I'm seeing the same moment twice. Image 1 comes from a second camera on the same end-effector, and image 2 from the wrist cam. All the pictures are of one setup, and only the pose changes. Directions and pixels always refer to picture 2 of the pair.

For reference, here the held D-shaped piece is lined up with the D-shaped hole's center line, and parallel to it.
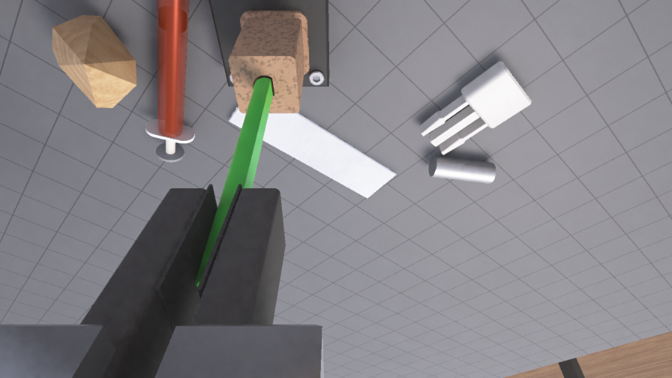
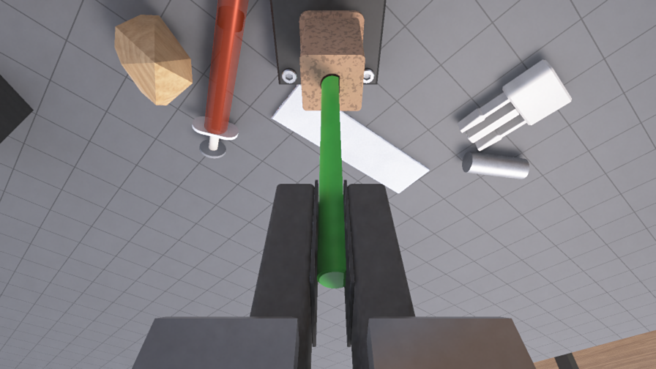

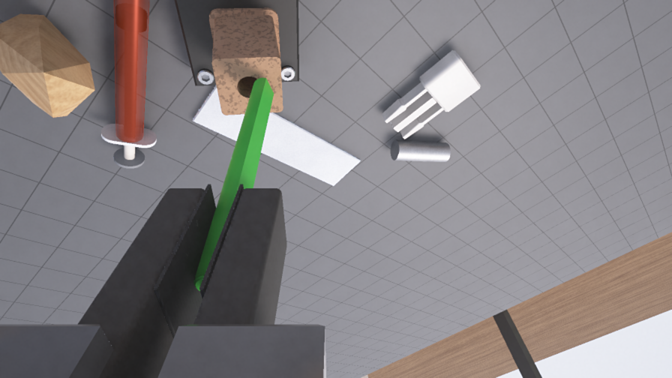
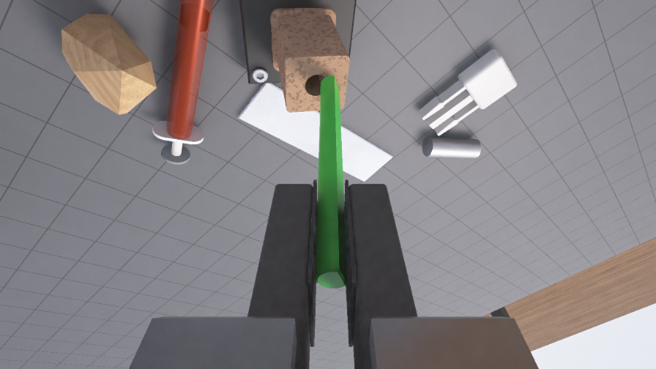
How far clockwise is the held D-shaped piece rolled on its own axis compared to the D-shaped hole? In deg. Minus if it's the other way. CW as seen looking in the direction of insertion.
-21
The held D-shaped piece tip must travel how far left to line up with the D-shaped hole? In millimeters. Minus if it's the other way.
5.0
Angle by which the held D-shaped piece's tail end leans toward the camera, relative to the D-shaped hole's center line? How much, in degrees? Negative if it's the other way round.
6
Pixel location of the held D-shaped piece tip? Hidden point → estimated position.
(331, 84)
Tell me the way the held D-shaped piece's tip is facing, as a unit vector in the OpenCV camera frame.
[0.00, -0.71, 0.70]

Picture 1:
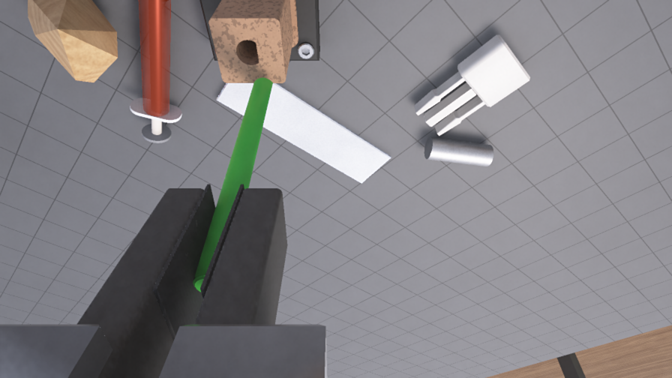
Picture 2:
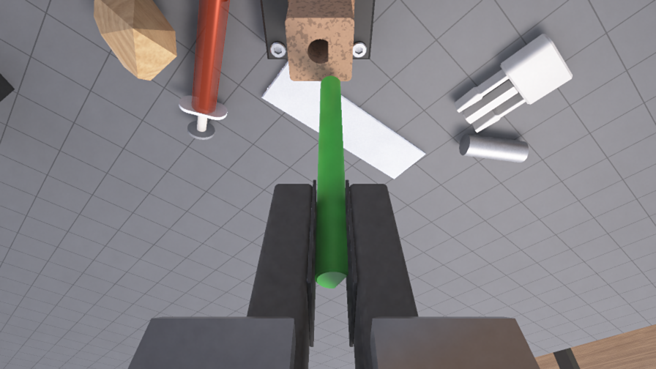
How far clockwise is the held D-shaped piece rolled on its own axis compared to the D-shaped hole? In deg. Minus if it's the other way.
26
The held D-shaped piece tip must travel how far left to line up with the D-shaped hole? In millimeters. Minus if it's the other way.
3.9
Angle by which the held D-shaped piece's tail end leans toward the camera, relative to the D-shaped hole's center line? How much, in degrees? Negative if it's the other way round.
0
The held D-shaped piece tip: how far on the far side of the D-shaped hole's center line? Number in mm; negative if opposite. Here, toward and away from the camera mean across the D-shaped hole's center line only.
11.5
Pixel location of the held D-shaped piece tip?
(330, 84)
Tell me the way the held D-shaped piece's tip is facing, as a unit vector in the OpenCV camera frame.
[0.00, -0.71, 0.70]

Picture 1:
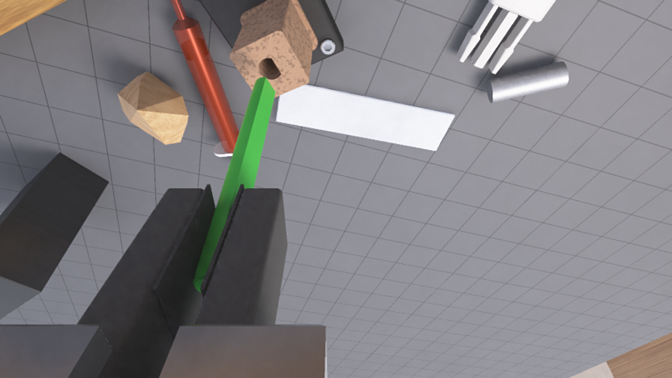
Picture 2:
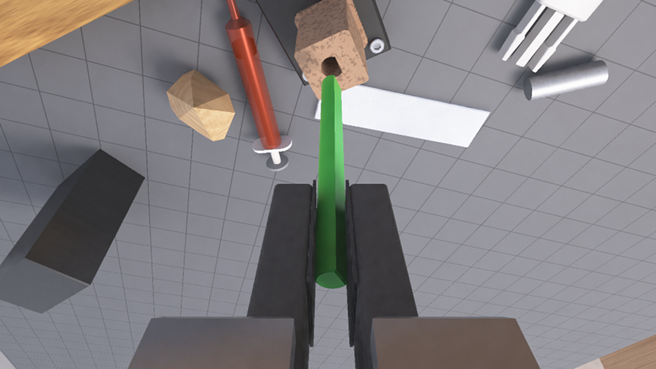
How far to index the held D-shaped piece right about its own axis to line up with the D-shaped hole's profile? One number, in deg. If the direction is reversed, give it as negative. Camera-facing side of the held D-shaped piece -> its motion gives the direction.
0
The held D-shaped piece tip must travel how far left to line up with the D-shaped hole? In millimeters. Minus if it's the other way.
-0.1
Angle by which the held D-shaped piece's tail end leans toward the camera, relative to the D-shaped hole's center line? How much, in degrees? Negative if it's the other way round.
0
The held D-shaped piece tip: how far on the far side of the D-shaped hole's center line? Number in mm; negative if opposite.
0.1
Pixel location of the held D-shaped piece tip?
(332, 84)
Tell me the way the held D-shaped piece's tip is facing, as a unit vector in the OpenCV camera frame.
[0.01, -0.71, 0.70]

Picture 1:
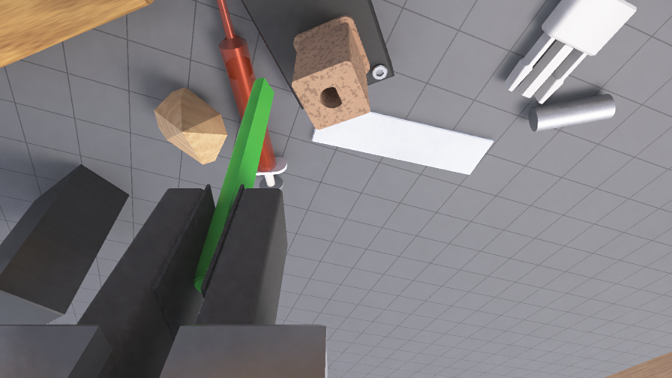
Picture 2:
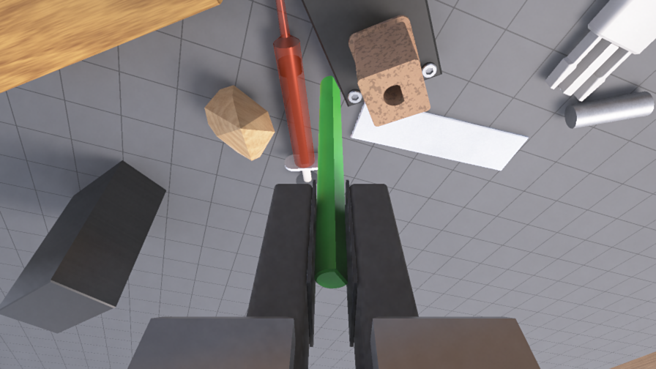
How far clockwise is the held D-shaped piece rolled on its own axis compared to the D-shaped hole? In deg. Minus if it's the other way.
-3
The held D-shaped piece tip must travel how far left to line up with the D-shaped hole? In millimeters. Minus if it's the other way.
-22.6
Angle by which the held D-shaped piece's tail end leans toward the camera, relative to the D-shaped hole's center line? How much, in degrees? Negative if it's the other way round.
0
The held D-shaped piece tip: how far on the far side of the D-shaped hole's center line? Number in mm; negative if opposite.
-8.8
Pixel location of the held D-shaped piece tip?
(330, 84)
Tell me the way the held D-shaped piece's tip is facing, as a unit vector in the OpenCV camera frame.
[0.00, -0.71, 0.70]

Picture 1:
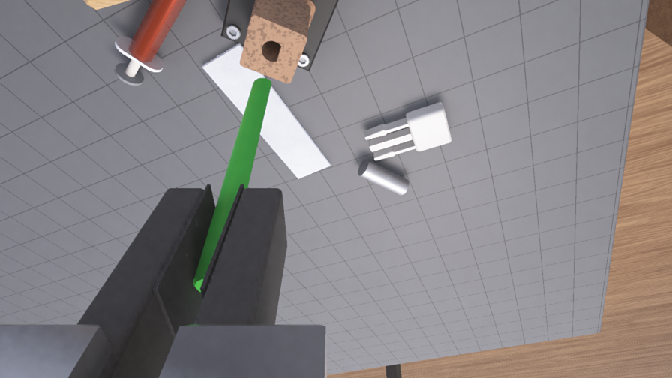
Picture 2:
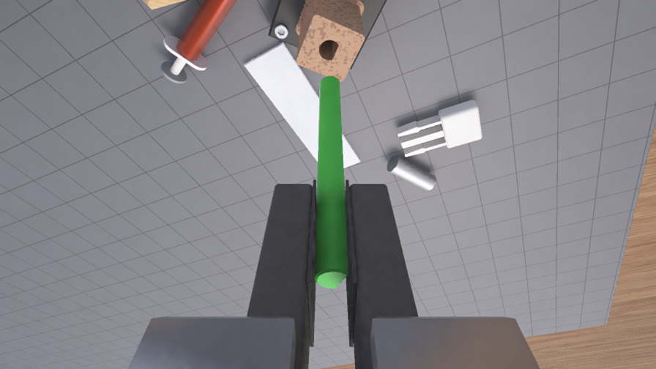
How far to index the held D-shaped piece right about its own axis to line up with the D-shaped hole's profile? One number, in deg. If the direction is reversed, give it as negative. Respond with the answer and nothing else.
0
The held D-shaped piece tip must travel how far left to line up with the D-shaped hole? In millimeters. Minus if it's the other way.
0.2
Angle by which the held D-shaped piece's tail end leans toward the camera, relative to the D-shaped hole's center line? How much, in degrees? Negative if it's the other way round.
0
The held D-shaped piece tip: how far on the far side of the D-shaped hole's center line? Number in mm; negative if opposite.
0.1
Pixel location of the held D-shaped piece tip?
(330, 84)
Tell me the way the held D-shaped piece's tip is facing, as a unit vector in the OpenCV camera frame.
[0.00, -0.71, 0.70]
